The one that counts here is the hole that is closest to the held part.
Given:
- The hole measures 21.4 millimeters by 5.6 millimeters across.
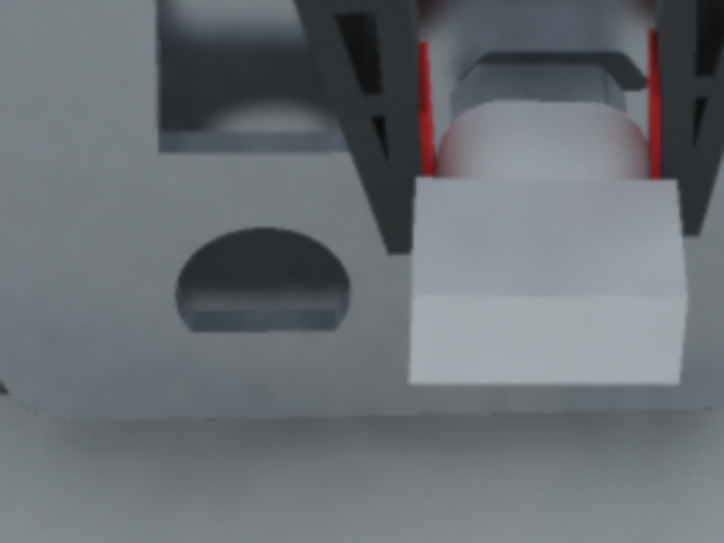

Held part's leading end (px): (539, 77)
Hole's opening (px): (554, 71)
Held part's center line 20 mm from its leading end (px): (542, 184)
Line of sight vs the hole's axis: 37°
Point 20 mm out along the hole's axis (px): (558, 185)

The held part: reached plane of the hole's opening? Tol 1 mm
Yes
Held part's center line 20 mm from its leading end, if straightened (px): (542, 192)
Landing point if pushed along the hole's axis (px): (538, 76)

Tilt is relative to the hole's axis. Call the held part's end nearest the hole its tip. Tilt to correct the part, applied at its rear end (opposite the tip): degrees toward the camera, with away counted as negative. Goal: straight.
-3°

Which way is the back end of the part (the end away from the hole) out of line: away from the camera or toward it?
Toward it

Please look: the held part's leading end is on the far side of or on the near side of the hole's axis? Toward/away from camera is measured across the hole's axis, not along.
Far side

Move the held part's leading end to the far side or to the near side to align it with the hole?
Near side
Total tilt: 3°
